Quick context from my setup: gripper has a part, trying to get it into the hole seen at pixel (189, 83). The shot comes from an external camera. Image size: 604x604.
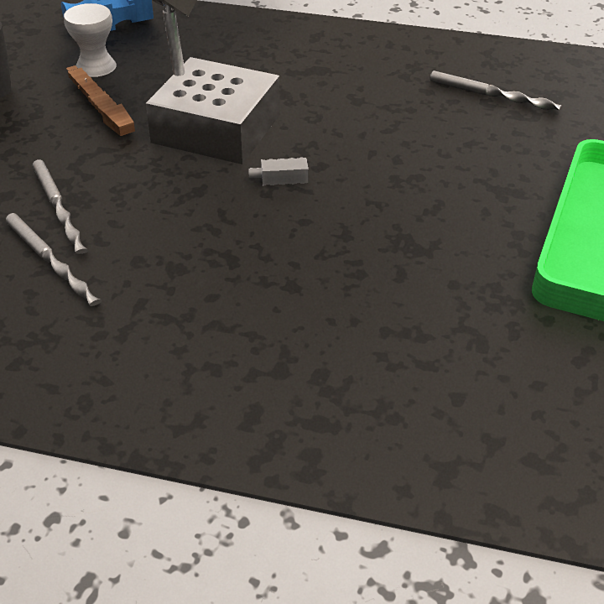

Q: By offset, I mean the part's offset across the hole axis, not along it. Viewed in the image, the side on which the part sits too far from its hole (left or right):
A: Left
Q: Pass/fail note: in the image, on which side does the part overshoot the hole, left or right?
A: Left
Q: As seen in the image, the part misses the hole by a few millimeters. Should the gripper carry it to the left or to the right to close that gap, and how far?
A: To the right, 4.5 mm
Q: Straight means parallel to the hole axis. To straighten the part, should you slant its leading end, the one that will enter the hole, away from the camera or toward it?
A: away
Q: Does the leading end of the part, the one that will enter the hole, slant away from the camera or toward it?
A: toward
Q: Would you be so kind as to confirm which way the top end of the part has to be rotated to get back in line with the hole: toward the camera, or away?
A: Toward
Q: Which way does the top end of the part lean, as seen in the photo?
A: Left
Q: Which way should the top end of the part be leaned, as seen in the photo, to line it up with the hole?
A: Right
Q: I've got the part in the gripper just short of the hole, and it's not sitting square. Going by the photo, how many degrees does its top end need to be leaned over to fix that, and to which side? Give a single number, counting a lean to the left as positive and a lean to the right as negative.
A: -4°
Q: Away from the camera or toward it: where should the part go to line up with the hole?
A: Away from it
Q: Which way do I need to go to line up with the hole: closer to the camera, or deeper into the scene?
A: Deeper into the scene.
